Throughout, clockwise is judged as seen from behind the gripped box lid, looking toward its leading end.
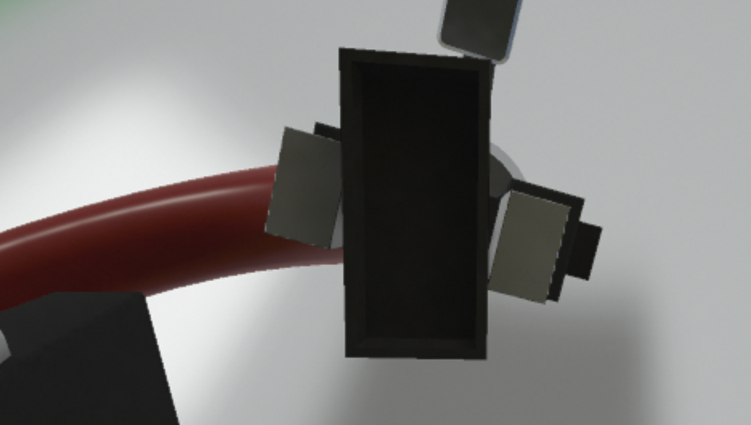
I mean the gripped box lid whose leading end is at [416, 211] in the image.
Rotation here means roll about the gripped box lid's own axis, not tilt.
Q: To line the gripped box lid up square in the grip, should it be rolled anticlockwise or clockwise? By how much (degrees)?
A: 13 deg anticlockwise
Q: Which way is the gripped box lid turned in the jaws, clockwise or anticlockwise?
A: clockwise
